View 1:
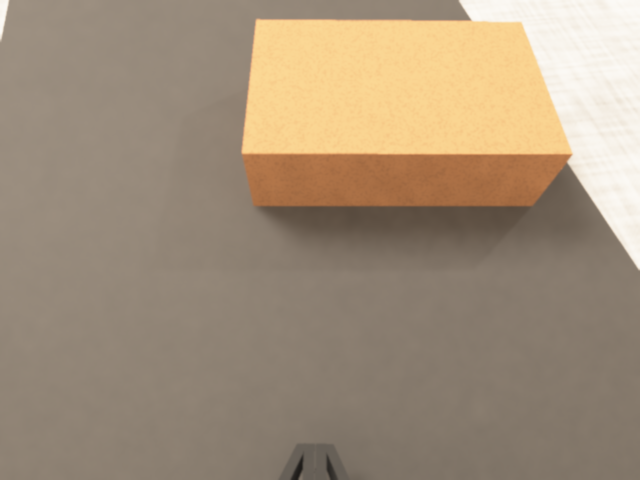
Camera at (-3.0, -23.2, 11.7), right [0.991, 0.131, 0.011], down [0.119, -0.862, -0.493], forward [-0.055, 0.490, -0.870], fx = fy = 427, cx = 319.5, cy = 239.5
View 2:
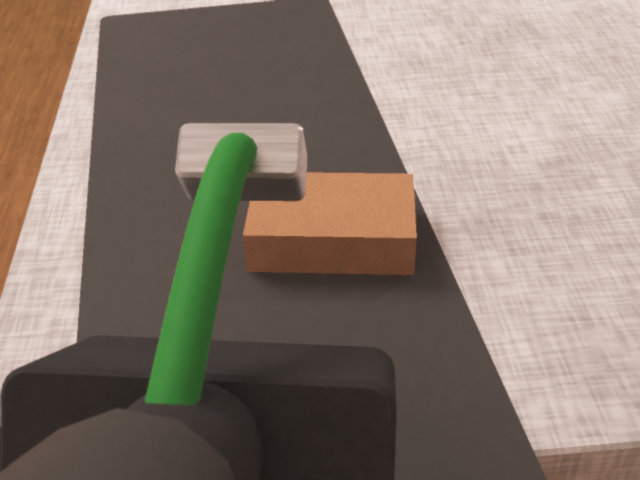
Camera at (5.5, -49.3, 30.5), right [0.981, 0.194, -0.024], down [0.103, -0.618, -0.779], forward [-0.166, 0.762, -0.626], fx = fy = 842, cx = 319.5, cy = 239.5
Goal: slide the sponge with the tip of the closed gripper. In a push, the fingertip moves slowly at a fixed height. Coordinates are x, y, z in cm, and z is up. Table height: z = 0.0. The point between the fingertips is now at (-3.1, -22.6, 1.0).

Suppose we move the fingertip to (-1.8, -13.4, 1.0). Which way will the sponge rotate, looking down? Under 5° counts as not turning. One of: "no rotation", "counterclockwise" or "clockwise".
no rotation

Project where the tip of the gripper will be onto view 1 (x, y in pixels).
(390, 147)
